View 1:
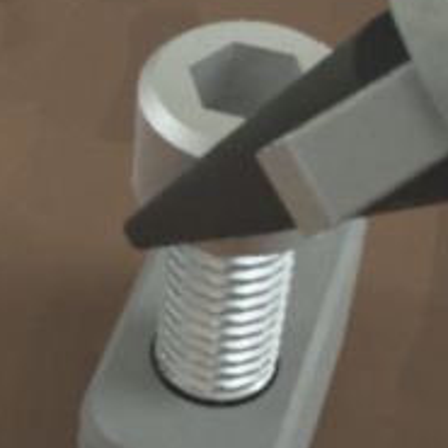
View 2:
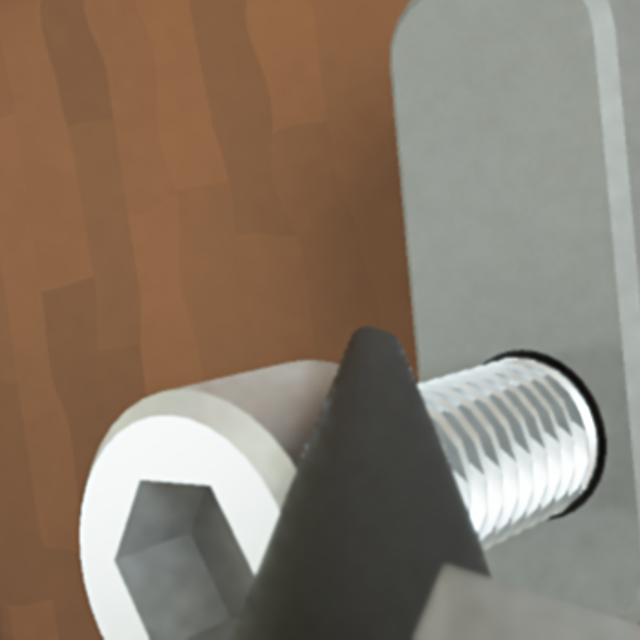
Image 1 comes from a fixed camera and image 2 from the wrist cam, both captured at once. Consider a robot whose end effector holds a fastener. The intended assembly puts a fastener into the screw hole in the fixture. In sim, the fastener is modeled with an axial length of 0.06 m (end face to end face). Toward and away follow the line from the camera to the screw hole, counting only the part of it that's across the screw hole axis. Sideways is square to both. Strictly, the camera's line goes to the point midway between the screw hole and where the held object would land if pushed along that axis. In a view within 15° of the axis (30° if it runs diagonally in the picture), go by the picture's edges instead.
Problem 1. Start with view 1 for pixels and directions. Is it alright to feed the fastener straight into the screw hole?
Yes. It's lined up and straight, so slide it straight in.
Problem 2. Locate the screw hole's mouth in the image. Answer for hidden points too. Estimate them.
(214, 357)
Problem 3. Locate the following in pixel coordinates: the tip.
(215, 356)
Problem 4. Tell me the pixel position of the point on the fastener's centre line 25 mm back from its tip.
(228, 253)
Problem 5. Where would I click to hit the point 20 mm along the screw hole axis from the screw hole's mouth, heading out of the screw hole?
(224, 275)
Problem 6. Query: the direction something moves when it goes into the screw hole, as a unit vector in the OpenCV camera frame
[0.05, 0.71, 0.70]
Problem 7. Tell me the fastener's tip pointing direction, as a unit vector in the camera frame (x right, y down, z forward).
[0.05, 0.71, 0.70]
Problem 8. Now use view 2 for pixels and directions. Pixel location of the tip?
(529, 435)
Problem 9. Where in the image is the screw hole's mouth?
(529, 434)
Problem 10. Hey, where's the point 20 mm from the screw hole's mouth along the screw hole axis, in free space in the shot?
(439, 470)
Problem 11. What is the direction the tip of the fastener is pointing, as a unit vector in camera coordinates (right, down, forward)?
[0.60, -0.05, 0.80]
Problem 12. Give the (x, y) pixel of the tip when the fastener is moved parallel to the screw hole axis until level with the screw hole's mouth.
(530, 434)
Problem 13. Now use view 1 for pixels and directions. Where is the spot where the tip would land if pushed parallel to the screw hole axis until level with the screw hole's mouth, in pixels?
(215, 357)
